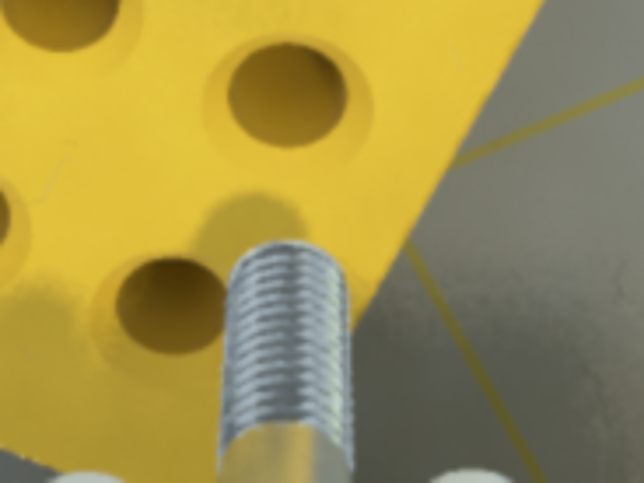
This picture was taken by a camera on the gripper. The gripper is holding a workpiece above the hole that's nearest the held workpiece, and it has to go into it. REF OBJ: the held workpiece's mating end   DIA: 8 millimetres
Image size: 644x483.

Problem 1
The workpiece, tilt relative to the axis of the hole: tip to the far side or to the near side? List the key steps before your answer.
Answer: Tip at (287, 285)
10 mm back along its center line: (286, 388)
If it were straight, that would be at (286, 383)
The difference has a component of 5.3 px to the far side
At about 13.65 px/mm, that's 5.3 / 13.65 = 0.4 mm
Its rear end leans asin(0.4 / 10) = 2° that way, so its tip points to the near side
Answer: Near side
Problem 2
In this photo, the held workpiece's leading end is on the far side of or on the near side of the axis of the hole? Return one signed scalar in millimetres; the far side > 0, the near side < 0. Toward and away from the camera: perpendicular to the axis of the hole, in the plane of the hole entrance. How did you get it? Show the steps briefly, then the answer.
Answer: Tip at (287, 285), hole at (287, 109)
Gap along the axis ≈ 12.5 mm
Pushed straight in, it lands at (289, 179)
Its miss has a component of 70.2 px to the far side
Scale that way ≈ 12.37 px/mm
Offset = 70.2 / 12.37 = 5.7 mm
Answer: 5.7
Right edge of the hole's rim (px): (348, 110)
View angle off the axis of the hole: 31°
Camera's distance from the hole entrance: 15.8 cm
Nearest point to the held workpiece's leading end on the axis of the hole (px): (285, 210)
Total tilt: 2°
